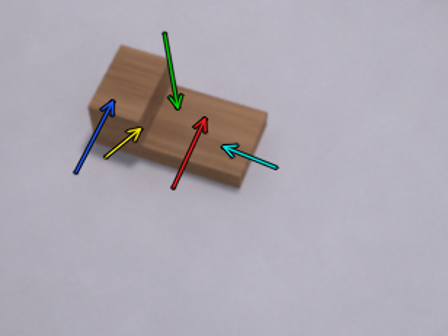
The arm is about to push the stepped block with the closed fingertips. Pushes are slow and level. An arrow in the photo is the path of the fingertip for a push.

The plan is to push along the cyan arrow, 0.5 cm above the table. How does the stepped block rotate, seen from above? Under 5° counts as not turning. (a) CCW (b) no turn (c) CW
b
